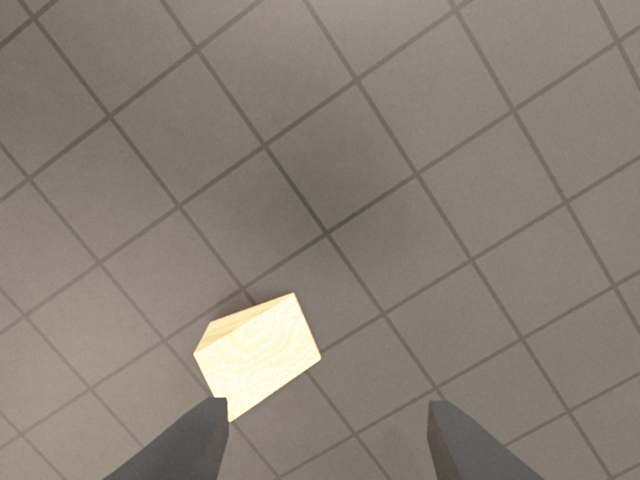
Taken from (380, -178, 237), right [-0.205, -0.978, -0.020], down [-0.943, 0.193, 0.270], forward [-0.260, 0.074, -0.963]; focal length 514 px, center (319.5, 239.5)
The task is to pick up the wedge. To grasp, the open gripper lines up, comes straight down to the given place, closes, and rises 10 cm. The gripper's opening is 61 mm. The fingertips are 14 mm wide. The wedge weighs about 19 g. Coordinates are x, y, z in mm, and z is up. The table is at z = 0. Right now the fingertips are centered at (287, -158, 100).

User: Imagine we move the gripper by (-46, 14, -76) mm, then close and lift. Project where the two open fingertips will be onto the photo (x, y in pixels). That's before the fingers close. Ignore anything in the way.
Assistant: (255, 406) and (384, 408)

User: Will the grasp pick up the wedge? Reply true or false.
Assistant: false

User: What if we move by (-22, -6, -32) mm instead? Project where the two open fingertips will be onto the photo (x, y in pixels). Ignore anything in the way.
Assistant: (273, 411) and (435, 413)

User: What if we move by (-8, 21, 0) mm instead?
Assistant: (169, 447) and (364, 450)

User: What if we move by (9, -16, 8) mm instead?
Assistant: (269, 395) and (485, 399)
